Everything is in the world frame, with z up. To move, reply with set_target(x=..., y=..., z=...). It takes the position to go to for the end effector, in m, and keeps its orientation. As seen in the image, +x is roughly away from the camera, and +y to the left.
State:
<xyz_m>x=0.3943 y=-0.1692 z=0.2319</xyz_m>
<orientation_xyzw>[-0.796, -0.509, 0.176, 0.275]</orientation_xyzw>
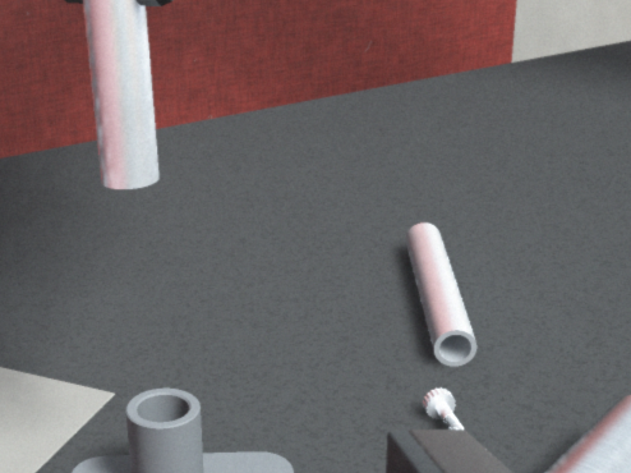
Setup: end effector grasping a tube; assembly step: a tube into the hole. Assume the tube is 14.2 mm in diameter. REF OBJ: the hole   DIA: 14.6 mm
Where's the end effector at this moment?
x=0.3943 y=-0.1692 z=0.2319

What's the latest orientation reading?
[-0.796, -0.509, 0.176, 0.275]

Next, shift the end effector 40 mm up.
set_target(x=0.3943, y=-0.1692, z=0.2719)
